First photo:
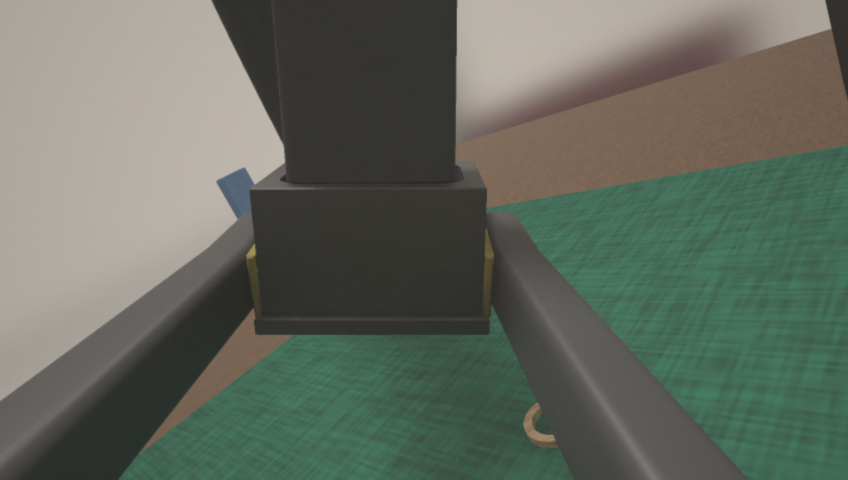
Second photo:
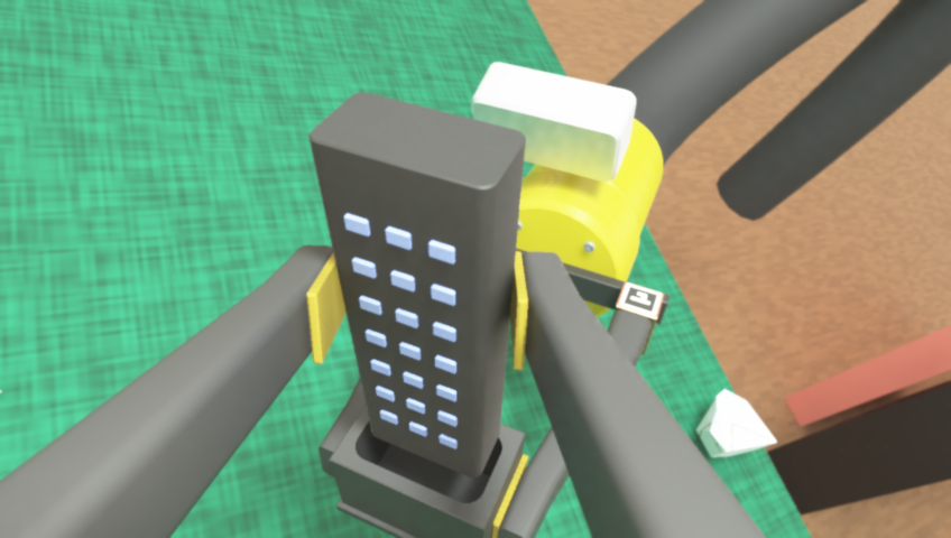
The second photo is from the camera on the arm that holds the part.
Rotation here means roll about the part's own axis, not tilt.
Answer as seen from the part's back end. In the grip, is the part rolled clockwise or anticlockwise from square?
Clockwise

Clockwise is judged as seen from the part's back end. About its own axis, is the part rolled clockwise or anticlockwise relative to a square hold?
Clockwise

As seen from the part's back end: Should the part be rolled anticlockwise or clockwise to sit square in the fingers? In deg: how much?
Anticlockwise, 22.0 degrees

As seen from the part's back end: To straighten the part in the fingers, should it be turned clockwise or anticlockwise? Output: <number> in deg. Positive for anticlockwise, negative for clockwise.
+22.0
